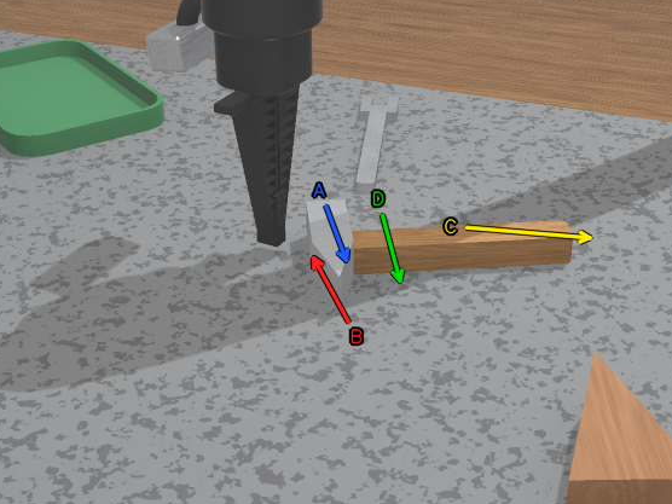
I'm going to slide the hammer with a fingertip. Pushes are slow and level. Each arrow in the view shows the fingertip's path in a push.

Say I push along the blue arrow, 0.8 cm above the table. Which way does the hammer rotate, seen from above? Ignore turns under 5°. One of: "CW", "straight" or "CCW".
straight
